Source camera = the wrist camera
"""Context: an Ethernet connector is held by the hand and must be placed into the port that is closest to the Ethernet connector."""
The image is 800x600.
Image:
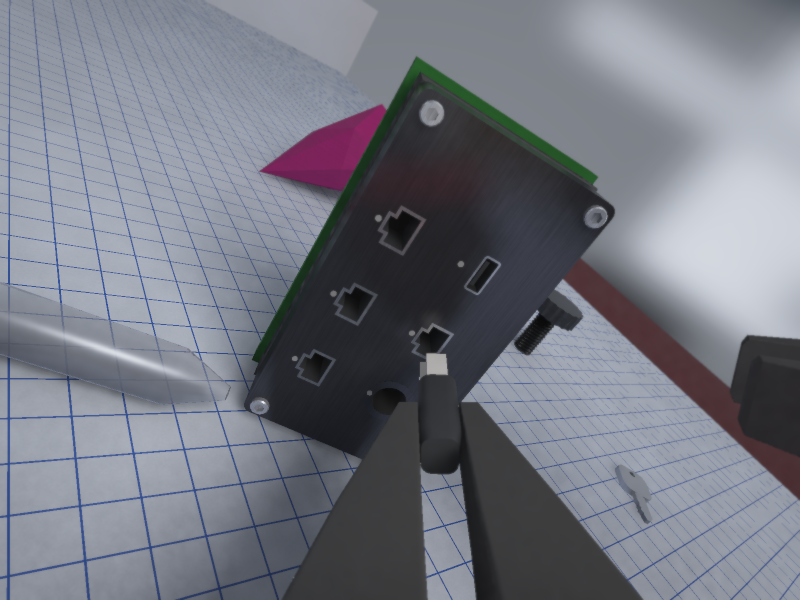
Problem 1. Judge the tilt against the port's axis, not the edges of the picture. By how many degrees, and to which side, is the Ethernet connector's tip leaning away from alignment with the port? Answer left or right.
2 degrees, right

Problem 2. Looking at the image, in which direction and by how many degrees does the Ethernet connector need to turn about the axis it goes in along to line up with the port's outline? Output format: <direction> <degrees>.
clockwise 31

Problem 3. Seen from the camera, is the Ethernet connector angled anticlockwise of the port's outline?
Yes

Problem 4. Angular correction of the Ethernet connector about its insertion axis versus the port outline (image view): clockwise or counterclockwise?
clockwise

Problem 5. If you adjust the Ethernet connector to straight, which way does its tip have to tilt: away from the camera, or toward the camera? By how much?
Toward the camera, 6 degrees

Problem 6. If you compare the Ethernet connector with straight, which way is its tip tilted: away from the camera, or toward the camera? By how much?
Away from the camera, 6 degrees

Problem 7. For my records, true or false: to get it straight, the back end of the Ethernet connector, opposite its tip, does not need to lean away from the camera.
False

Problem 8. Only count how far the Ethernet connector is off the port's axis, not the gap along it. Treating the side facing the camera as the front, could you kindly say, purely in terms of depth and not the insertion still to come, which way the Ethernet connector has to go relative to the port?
Toward the front

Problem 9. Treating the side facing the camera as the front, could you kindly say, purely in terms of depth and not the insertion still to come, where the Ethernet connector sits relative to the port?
Behind it

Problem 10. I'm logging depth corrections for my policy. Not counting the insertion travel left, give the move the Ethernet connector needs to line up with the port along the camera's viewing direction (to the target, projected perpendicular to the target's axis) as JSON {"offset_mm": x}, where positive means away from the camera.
{"offset_mm": -6.9}
